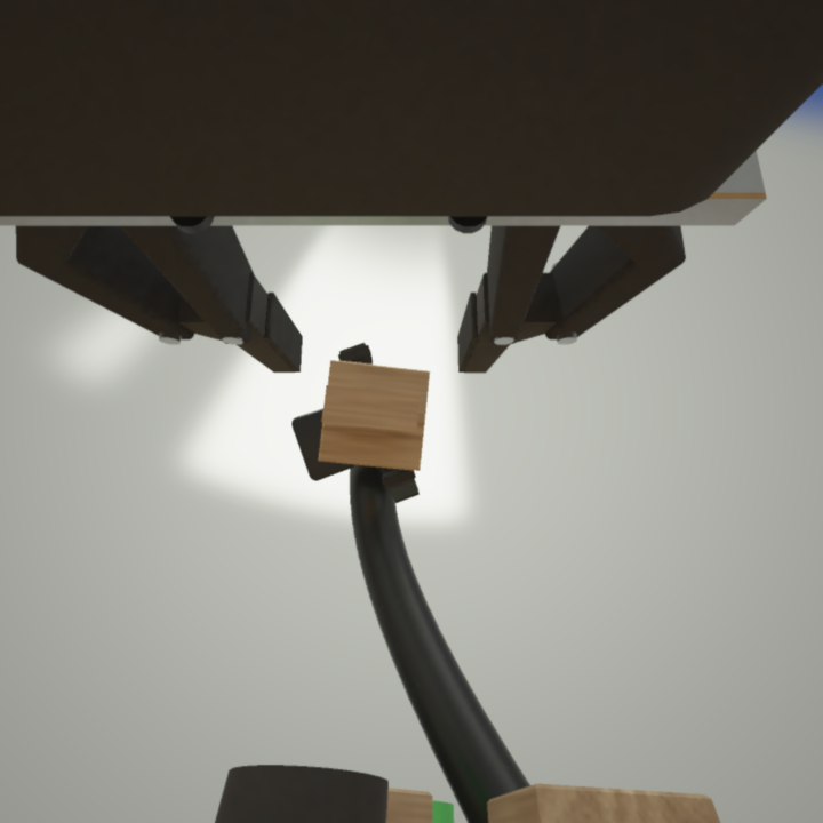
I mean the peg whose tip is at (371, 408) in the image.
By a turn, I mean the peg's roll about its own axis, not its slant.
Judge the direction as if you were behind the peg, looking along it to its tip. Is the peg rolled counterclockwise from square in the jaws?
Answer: yes
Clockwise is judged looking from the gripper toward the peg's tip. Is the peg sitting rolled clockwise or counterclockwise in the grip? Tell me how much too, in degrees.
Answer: counterclockwise, 26°
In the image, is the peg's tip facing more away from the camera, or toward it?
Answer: toward
